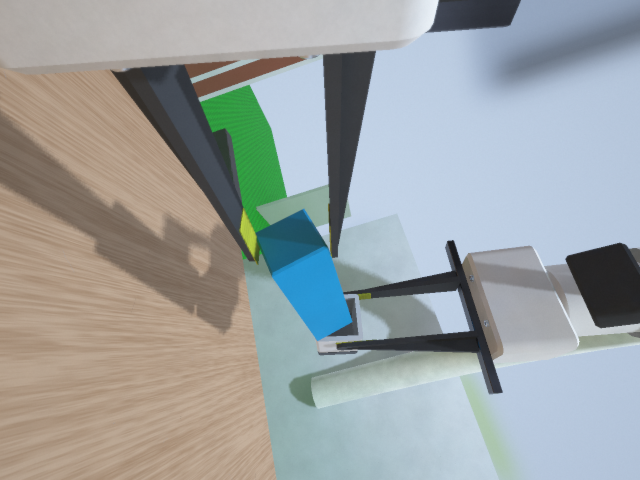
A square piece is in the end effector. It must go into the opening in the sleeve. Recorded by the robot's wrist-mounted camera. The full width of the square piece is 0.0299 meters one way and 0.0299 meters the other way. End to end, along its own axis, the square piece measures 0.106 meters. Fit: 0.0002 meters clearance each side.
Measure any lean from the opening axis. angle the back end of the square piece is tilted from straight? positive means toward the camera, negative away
-3°
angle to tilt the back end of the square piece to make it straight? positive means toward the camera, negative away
+3°
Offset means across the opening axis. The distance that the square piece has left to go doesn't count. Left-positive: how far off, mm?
8.6 mm
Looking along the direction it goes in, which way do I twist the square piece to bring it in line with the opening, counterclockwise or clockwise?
Twist it 24° clockwise.
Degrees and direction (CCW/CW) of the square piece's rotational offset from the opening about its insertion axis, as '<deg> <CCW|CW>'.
24 CCW
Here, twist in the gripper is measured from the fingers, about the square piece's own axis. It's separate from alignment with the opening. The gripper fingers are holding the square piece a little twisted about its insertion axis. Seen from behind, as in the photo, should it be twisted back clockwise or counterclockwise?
Clockwise
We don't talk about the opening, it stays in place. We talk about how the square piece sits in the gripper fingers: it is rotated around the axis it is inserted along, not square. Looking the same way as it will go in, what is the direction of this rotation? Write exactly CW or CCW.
CCW
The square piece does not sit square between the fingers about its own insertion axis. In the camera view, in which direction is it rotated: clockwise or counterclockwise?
Counterclockwise
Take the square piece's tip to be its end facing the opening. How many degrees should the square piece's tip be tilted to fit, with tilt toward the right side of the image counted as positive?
-10°
